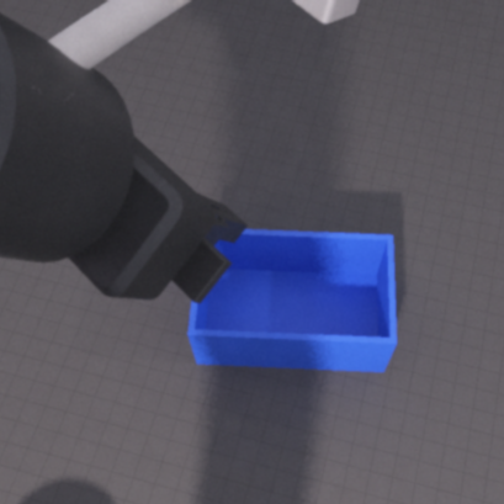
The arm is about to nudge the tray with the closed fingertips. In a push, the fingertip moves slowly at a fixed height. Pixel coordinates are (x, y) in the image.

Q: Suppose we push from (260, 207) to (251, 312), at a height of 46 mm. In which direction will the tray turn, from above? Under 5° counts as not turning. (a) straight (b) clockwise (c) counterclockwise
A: c
